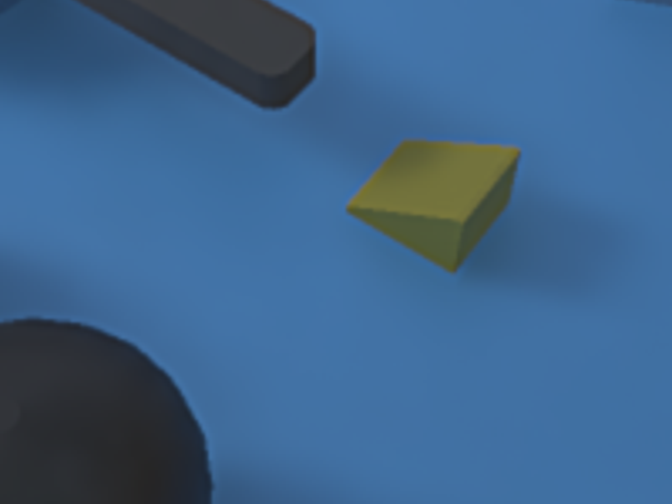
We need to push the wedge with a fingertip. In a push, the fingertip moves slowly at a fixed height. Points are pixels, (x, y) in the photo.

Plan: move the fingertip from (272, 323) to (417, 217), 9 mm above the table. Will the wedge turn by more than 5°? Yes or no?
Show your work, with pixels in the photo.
In the photo, it goes mostly right.
The center of mass is at (444, 197).
The push's line passes through the center of mass.
Pushing right, through the center of mass, slides it with almost no turn.
Answer: No
